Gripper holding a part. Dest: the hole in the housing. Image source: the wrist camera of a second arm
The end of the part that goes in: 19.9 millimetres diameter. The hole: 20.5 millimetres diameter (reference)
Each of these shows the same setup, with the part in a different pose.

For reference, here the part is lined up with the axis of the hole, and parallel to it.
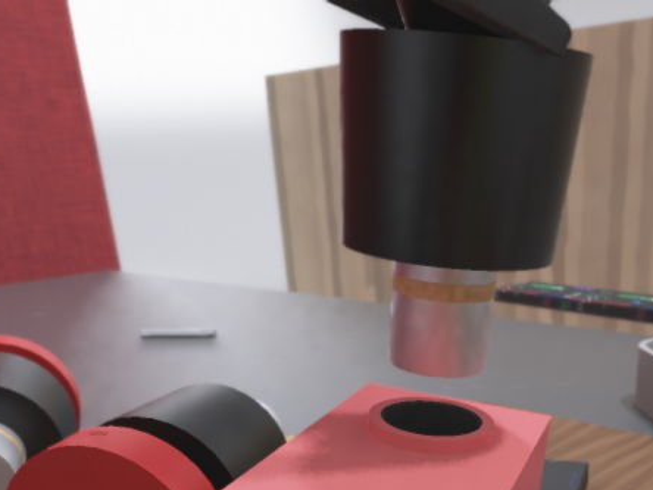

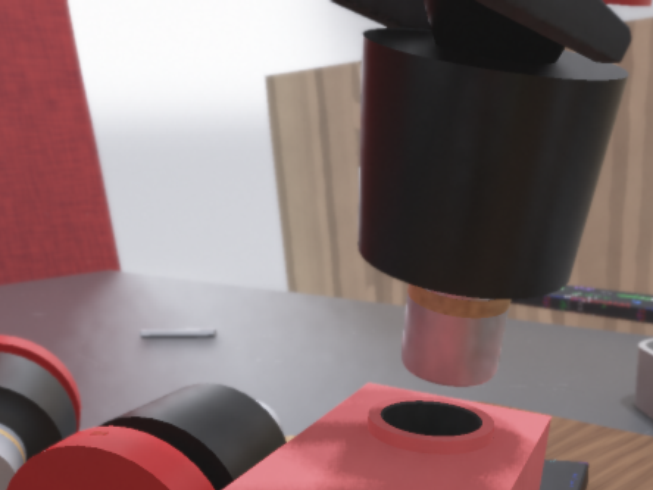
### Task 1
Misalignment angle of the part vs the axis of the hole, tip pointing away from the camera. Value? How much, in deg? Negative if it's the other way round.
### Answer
9.3
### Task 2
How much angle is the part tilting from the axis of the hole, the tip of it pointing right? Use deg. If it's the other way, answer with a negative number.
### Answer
-2.5
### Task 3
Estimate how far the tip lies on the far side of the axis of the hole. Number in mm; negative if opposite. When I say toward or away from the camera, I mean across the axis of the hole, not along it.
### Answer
1
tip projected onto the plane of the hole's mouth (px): [443, 417]

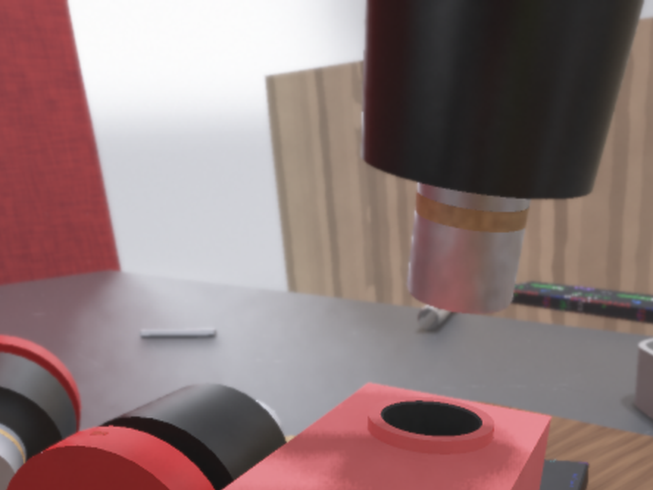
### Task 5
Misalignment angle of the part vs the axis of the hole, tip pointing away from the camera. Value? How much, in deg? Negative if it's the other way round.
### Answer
6.2
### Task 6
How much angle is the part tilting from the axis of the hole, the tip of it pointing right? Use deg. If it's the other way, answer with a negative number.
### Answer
-2.3
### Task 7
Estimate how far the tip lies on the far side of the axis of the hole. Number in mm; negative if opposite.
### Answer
-6
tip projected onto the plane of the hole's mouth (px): [445, 429]
